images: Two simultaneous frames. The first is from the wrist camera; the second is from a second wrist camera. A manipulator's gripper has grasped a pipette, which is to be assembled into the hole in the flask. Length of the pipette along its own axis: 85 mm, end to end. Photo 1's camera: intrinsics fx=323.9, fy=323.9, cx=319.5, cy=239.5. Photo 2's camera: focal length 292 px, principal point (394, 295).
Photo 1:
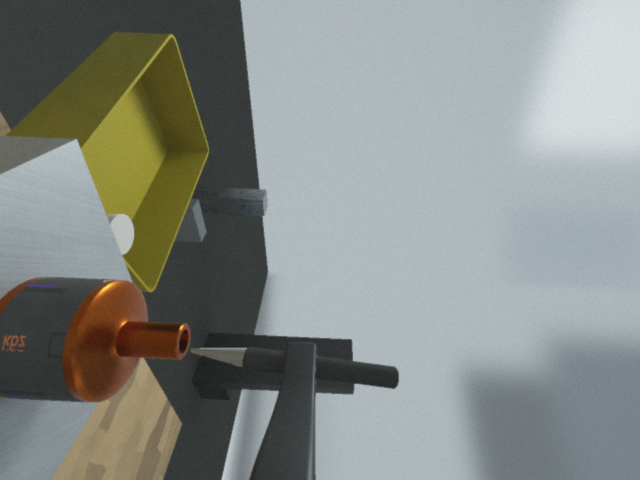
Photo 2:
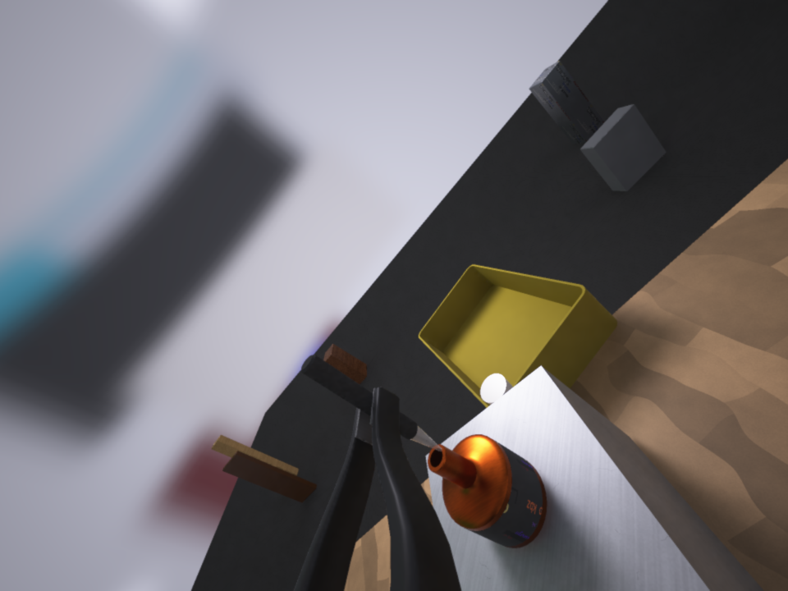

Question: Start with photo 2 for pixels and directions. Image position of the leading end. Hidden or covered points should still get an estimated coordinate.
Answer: (441, 450)
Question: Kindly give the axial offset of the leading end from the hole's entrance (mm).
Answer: 1.7
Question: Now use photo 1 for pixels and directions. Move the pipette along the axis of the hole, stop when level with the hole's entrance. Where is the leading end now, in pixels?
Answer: (186, 349)
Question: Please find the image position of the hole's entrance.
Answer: (183, 341)
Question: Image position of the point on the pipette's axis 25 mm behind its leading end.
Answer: (252, 358)
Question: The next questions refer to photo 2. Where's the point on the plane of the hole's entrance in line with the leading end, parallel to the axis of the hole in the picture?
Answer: (443, 451)
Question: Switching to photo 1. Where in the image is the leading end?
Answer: (191, 350)
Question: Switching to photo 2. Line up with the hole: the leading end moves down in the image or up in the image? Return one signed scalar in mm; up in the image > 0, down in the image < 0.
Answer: -4.2
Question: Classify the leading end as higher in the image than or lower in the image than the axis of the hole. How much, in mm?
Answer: 4.2 mm higher
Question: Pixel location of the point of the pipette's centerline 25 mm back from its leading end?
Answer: (407, 428)
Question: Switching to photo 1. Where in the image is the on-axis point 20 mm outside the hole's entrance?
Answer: (234, 343)
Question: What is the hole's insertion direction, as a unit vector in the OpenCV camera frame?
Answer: [-1.00, -0.04, 0.01]
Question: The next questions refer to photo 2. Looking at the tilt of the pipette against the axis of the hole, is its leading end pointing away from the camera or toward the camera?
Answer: away
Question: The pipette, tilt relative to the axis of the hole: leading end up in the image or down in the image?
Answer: down
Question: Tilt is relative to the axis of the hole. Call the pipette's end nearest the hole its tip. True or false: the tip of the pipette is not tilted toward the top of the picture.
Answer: True
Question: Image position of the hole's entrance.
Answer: (436, 457)
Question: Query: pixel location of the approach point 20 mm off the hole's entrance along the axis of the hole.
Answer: (407, 441)
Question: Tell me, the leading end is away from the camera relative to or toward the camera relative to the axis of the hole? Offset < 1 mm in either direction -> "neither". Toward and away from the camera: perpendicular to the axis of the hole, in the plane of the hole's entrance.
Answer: toward
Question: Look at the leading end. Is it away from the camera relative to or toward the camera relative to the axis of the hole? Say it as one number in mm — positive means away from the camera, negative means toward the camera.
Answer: -3.6
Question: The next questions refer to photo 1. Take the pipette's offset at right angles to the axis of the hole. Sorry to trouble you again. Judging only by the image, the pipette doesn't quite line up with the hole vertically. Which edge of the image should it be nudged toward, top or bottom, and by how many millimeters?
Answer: Top, 3.2 mm
